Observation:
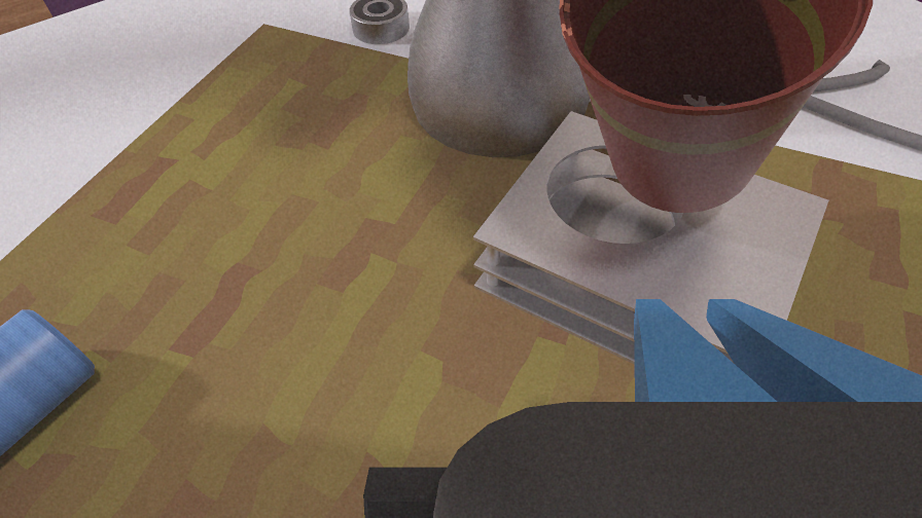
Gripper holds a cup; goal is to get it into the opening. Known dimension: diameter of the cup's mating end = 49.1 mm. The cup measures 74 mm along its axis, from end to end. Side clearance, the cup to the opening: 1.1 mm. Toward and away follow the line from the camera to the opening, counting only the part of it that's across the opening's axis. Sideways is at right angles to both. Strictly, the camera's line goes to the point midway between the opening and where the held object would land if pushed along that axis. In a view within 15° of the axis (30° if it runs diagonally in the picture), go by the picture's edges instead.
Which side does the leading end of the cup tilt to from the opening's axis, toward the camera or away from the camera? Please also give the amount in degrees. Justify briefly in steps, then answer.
If it were straight, the cup would be seen about 50° from end-on
It's seen about 33° from end-on
Its back end leans 50 - 33 = 17° toward the camera, so its leading end points away from the camera
Final answer: 17 deg away
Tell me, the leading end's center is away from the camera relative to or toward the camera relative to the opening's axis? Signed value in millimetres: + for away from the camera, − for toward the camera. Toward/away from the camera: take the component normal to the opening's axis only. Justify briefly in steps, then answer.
Leading end at [682, 151], opening at [615, 191]
Gap along the axis ≈ 18.8 mm
Pushed straight in, it lands at [670, 188]
Its miss has a component of 14.8 px away from the camera
Scale that way ≈ 1.87 px/mm
Offset = 14.8 / 1.87 = 7.9 mm
Final answer: 7.9
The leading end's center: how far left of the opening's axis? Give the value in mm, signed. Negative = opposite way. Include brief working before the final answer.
Leading end at [682, 151], opening at [615, 191]
Gap along the axis ≈ 18.8 mm
Pushed straight in, it lands at [670, 188]
Its miss has a component of 52.1 px right
Scale that way ≈ 2.75 px/mm
Offset = 52.1 / 2.75 = 18.9 mm
Final answer: -18.9
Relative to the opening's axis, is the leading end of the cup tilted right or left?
Right
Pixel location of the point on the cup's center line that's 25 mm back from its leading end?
[689, 107]
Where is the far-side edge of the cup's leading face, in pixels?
[695, 94]
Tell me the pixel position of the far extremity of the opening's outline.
[629, 147]
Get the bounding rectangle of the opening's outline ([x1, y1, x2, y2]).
[547, 145, 685, 243]
